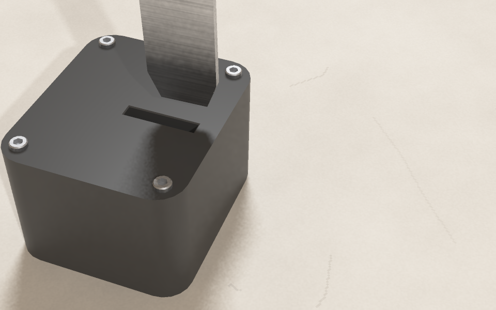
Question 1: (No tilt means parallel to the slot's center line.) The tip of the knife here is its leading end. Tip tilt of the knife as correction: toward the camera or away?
As correction, the tip should be tilted 2.4° toward the camera.
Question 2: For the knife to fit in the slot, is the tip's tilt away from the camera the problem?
Yes
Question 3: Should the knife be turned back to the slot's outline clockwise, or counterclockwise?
clockwise
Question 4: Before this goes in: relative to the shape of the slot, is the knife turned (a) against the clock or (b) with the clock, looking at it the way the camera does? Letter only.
a
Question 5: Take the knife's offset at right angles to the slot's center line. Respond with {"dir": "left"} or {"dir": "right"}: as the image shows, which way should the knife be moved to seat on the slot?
{"dir": "left"}
